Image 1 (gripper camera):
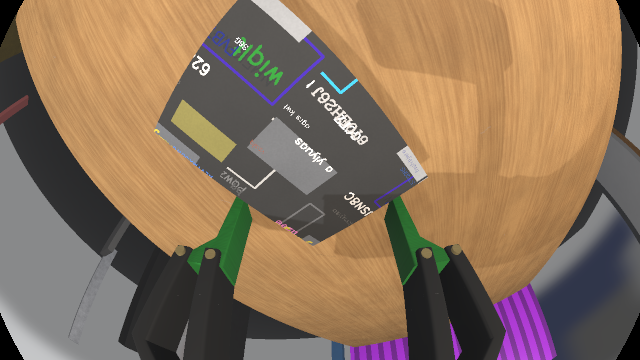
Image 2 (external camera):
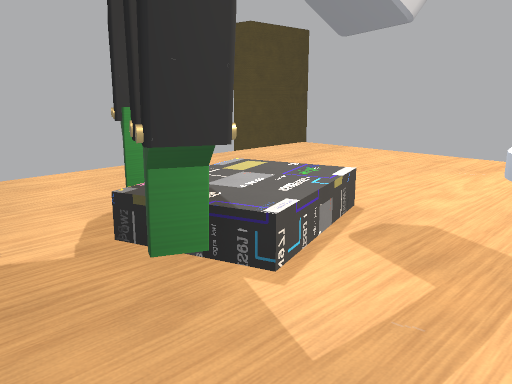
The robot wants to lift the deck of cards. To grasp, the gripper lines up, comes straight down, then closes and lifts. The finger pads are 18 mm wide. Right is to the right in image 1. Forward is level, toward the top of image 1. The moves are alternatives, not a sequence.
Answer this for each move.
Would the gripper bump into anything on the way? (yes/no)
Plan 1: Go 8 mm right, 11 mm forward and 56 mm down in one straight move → yes
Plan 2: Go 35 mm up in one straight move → no
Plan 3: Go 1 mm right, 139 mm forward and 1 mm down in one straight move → yes
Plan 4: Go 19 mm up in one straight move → no
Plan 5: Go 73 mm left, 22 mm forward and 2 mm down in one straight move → yes
